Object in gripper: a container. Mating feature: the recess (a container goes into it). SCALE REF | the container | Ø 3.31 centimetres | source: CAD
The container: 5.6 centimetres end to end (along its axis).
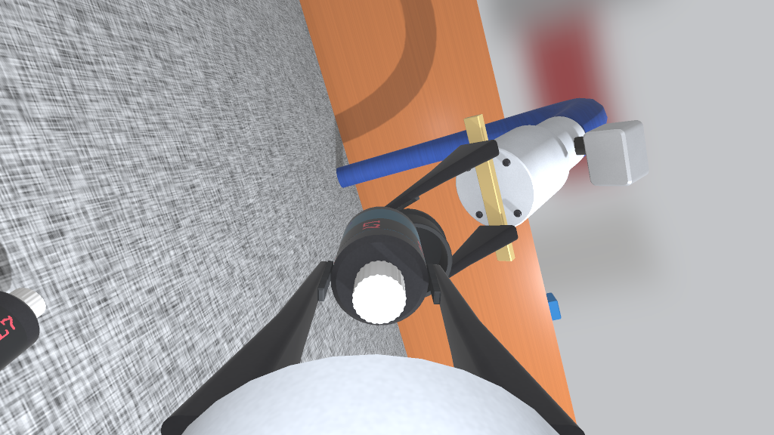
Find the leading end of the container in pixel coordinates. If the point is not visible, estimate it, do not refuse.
(380, 242)
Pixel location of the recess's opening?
(411, 262)
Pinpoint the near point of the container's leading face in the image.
(371, 211)
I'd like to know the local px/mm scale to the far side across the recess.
2.0
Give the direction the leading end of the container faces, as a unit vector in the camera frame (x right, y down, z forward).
[0.00, -0.26, 0.97]
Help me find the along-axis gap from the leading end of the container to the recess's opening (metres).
0.009 m
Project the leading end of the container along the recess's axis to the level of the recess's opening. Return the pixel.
(379, 236)
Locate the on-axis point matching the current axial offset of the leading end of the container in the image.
(414, 269)
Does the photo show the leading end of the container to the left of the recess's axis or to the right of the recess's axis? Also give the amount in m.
Left, 0.011 m
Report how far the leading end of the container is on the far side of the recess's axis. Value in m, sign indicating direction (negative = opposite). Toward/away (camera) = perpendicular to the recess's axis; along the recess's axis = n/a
-0.017
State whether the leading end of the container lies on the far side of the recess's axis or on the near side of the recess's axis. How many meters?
Near side, 0.017 m
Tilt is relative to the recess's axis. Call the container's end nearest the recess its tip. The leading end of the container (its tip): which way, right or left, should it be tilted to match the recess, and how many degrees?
Left, 4°
